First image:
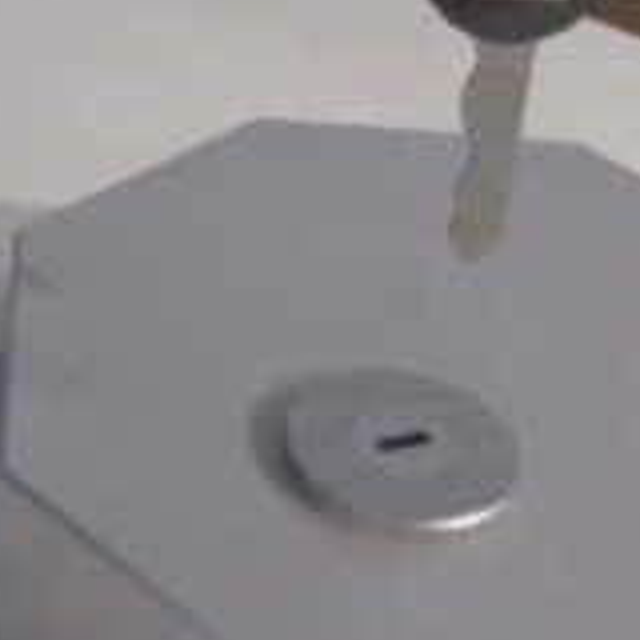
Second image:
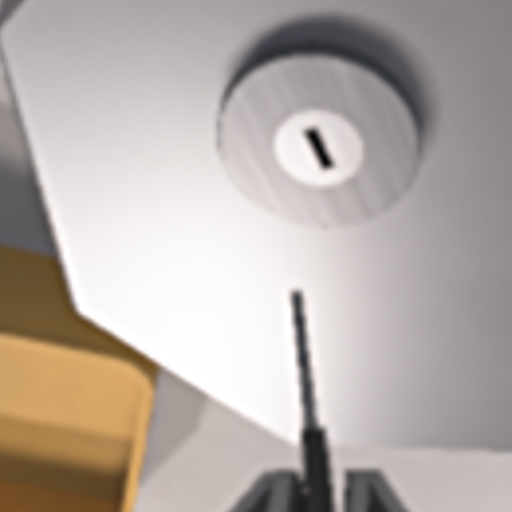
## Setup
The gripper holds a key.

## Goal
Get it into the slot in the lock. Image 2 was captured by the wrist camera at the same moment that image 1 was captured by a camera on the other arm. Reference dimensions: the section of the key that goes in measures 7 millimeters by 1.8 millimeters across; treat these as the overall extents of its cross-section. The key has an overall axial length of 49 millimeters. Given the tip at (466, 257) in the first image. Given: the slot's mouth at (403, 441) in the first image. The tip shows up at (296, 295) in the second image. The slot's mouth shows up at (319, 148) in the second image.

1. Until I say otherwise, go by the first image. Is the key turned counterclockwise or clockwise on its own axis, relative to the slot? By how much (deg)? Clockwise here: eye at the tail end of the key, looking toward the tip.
21° clockwise
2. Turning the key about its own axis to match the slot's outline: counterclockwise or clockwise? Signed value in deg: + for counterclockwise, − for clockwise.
21
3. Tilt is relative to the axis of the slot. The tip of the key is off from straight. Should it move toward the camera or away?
away
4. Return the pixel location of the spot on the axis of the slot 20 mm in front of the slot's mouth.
(435, 317)
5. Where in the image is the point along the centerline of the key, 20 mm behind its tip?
(493, 99)
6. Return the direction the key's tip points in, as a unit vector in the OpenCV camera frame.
[-0.04, 0.87, 0.48]
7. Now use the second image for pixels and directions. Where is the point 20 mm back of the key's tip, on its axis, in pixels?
(308, 406)
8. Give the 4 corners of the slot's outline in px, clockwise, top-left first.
(301, 130), (316, 125), (336, 167), (321, 171)
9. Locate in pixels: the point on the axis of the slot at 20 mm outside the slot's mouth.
(311, 237)
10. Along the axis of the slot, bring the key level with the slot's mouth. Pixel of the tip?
(310, 156)
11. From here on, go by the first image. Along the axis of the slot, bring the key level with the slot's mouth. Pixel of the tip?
(415, 449)
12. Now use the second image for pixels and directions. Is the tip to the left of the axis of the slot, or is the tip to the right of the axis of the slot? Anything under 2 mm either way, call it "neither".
neither
